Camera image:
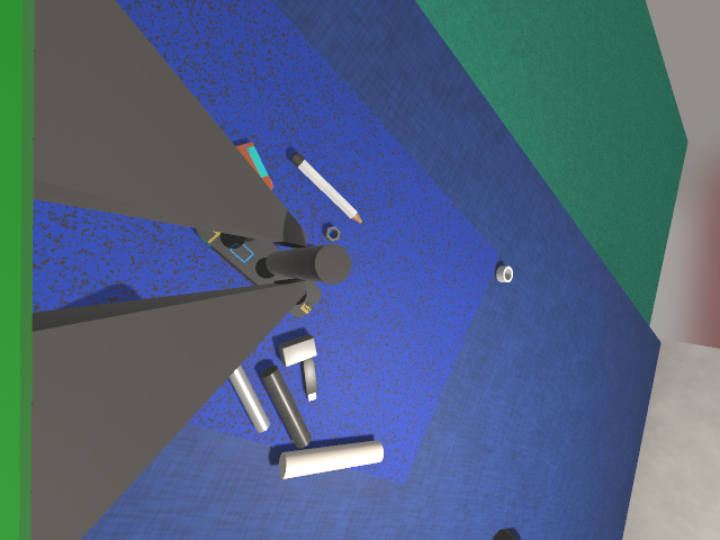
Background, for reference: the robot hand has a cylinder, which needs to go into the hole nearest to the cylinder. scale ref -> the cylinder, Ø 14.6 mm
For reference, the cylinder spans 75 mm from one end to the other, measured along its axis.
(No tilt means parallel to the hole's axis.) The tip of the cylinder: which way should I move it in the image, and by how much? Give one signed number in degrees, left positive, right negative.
-2°
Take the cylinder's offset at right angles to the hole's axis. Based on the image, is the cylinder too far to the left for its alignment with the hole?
No
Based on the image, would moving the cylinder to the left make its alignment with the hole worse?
No
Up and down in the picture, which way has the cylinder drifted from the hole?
Up
